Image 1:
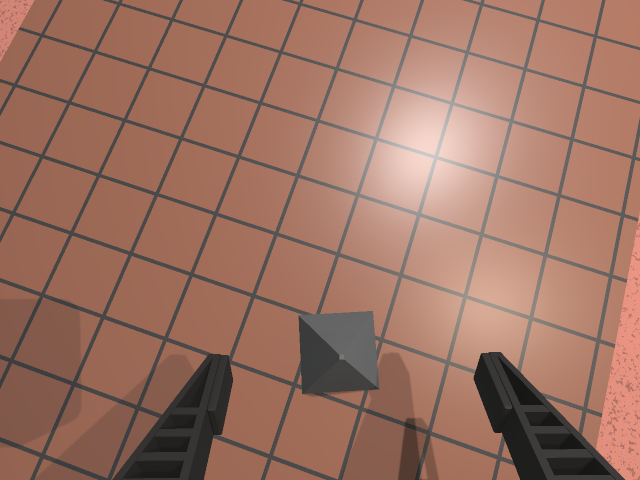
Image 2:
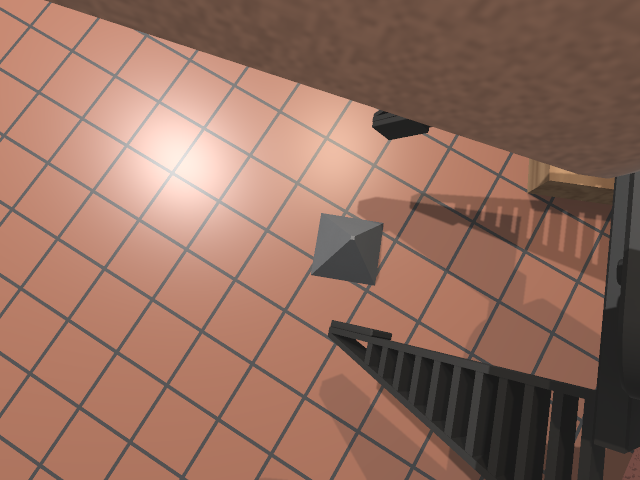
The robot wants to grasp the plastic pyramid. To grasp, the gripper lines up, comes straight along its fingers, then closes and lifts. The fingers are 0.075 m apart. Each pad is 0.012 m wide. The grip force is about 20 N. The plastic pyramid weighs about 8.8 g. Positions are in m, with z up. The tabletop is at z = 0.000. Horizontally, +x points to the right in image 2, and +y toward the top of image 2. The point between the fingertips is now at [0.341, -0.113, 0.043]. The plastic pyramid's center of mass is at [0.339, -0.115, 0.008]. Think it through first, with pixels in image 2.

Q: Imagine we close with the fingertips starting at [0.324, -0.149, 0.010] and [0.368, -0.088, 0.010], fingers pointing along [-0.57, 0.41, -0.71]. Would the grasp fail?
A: Open fingertips: [317, 318] and [409, 188]
Their height above the table: 0.010 m
Way in: clear.
The fingers overlap it by 0.006 m from their tips.
They meet a corner or a slope.
That's too steep for friction to hold.
Answer: Yes
